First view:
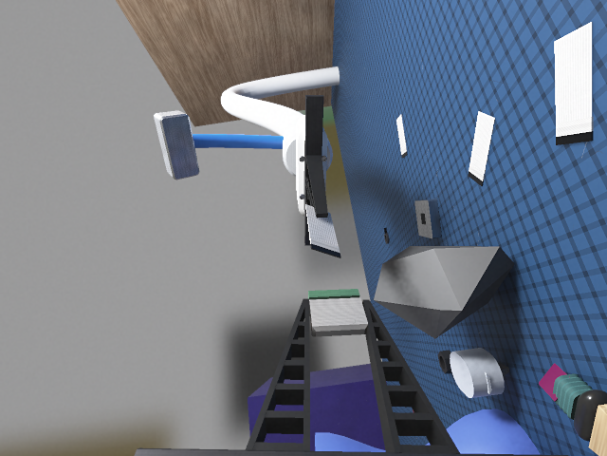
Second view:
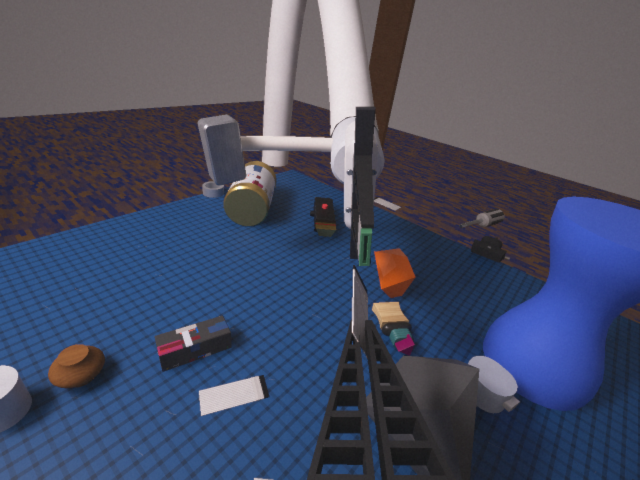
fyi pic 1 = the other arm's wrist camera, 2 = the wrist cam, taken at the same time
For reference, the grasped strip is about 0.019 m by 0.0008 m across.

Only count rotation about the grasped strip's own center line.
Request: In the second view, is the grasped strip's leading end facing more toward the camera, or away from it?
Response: away

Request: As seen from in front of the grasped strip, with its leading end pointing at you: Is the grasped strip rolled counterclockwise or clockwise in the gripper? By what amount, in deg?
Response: 24° clockwise

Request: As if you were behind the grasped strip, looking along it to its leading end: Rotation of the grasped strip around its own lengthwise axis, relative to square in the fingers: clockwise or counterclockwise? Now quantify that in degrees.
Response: 24° counterclockwise

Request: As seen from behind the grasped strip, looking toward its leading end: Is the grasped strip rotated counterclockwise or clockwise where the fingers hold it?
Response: counterclockwise
